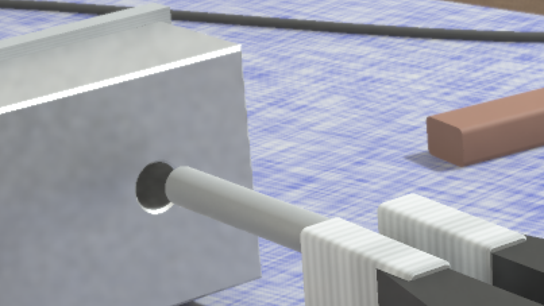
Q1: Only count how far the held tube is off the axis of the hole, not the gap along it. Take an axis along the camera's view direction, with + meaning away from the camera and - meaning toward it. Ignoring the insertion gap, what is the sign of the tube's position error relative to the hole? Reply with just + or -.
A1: -
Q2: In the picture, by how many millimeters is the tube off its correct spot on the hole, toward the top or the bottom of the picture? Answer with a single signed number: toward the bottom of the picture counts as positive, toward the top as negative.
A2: -1.9 mm
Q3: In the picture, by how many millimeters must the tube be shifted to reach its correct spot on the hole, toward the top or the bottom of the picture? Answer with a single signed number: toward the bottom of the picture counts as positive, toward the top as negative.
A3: +1.9 mm
